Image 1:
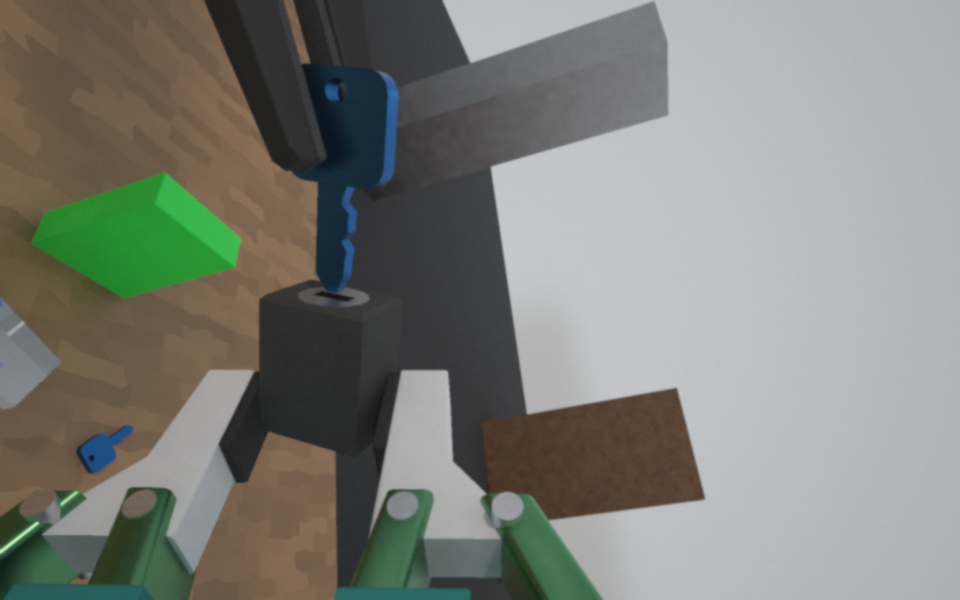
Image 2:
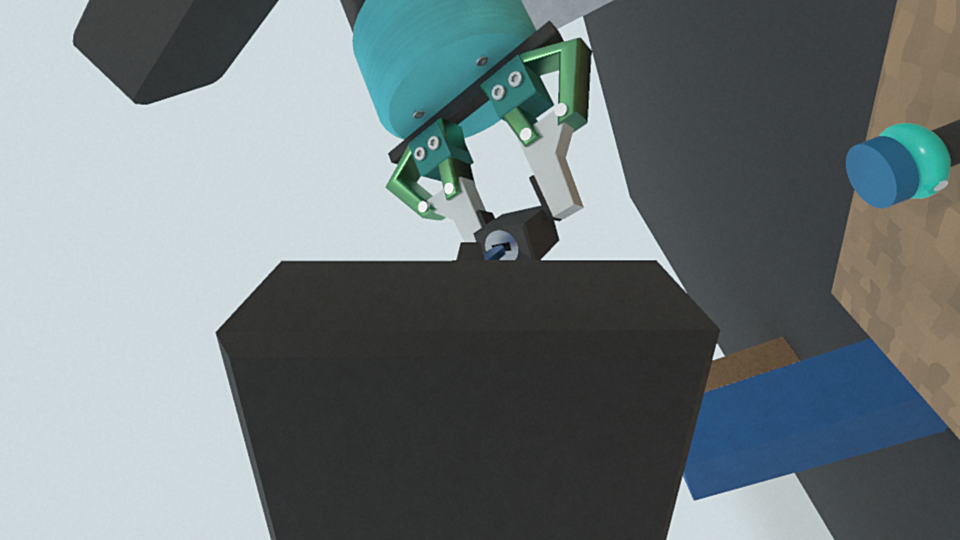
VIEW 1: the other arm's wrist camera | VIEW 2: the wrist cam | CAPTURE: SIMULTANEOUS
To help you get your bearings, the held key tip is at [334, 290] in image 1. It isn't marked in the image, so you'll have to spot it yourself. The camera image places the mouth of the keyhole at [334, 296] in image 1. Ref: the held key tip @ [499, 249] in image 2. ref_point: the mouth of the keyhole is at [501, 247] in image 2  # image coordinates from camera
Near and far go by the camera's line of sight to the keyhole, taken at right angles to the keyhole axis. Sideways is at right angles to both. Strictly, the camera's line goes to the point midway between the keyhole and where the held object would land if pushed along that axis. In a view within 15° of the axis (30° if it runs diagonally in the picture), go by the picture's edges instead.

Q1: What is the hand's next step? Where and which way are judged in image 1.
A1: It's lined up and straight, so slide it straight in.
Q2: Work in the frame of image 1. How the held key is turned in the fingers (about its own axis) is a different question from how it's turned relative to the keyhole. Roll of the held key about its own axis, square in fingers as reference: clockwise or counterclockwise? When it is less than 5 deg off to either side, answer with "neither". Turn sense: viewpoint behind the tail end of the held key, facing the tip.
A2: counterclockwise
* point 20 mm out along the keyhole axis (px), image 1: [338, 186]
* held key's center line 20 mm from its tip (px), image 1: [338, 179]
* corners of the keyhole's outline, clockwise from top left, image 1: [311, 294], [322, 291], [356, 298], [346, 302]
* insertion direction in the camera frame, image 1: [-0.11, 0.96, 0.28]
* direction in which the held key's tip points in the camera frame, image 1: [-0.11, 0.96, 0.28]
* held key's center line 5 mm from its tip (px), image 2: [493, 253]
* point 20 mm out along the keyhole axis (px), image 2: [475, 268]
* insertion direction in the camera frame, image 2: [0.45, -0.37, 0.82]
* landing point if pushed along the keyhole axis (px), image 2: [501, 247]
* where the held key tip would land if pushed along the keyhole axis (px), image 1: [334, 296]
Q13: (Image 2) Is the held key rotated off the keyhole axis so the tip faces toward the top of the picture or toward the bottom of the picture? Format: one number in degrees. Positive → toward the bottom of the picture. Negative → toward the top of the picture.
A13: 0
